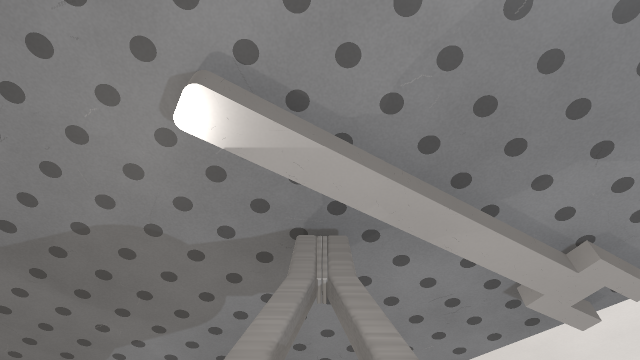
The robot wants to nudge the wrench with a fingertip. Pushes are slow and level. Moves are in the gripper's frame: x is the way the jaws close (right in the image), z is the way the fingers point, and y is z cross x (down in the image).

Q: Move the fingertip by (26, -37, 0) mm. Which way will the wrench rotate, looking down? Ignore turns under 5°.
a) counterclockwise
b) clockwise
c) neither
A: b

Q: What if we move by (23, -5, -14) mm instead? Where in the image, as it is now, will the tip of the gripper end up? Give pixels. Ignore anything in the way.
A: (395, 270)
